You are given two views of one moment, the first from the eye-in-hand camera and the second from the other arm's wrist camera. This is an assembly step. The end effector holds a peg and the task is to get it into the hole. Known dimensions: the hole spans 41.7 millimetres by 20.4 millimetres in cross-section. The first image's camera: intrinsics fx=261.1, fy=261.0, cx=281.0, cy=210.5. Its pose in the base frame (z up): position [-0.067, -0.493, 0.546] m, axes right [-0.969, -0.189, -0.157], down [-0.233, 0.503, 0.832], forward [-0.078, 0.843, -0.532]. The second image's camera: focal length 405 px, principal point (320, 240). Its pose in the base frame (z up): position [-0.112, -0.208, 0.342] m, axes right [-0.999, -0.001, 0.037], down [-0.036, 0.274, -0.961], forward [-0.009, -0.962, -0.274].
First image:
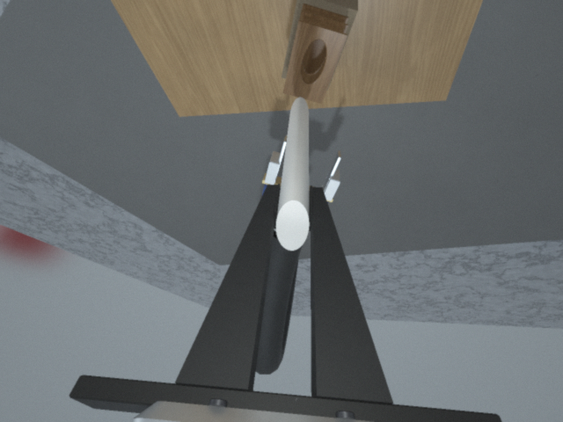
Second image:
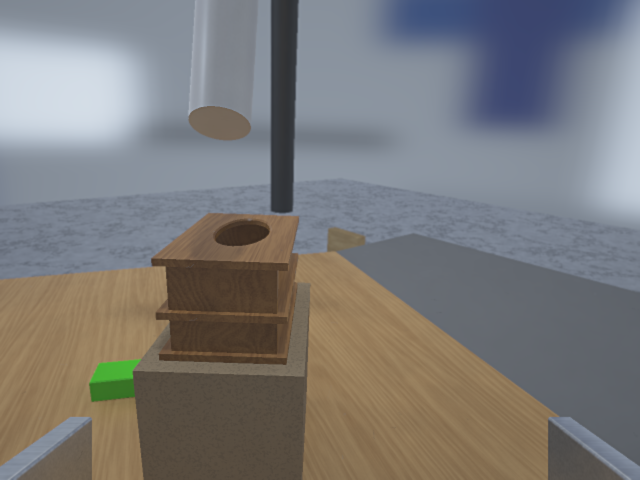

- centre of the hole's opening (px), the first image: (313, 63)
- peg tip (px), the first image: (299, 118)
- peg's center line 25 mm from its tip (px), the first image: (298, 130)
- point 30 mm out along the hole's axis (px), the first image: (310, 82)
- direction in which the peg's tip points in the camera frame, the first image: [0.08, -0.68, 0.73]
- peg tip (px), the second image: (220, 125)
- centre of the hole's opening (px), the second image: (243, 230)
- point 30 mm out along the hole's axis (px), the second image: (242, 153)
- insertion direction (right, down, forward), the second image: [-0.04, 0.96, 0.27]
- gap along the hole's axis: 40.1 mm
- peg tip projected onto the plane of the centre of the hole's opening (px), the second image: (224, 254)
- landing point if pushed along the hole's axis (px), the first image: (303, 93)
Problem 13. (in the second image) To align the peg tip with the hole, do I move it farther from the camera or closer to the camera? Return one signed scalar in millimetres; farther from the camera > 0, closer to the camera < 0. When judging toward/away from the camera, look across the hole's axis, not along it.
+30.1
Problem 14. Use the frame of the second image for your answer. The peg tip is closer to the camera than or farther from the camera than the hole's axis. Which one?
closer
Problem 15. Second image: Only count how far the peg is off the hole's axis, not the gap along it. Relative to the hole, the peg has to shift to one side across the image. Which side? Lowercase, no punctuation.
right
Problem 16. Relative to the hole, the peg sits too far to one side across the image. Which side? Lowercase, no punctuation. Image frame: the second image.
left
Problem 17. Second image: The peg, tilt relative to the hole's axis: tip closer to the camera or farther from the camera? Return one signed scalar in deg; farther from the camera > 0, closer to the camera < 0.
-15
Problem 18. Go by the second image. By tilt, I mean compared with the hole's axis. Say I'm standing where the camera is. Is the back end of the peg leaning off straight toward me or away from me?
Away
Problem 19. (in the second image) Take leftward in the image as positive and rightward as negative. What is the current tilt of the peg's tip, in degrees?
5°
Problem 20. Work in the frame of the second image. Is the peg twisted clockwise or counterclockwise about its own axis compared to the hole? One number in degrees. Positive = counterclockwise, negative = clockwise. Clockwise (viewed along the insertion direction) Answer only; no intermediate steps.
+12
